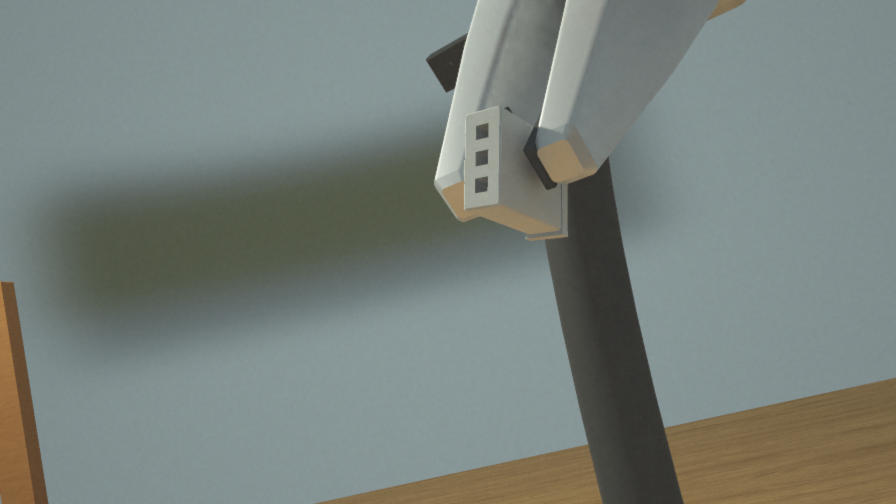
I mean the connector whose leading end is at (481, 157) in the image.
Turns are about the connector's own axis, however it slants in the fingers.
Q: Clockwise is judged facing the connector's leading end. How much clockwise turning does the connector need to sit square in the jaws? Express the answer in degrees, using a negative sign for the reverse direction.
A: -11
